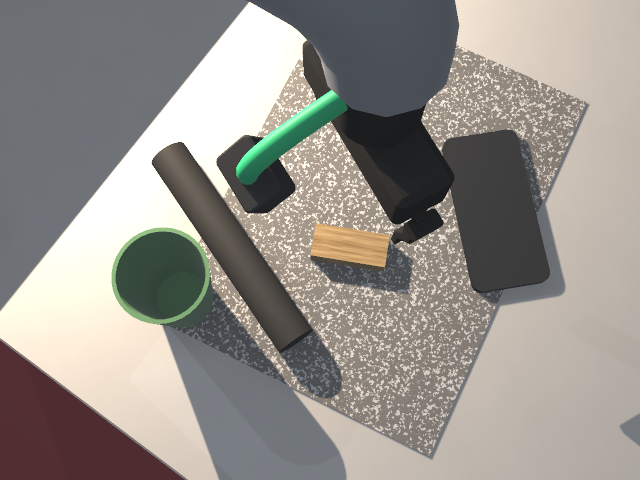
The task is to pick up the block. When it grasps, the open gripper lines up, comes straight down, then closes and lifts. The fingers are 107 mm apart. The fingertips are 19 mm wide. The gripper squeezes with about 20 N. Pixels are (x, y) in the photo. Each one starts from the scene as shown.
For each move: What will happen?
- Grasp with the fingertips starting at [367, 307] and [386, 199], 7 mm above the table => It's held firmly, and lifts cleanly.
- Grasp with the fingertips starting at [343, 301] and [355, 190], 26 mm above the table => The fingers miss it, and close on air.
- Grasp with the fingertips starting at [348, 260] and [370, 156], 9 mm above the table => A finger hits the block on the way in.
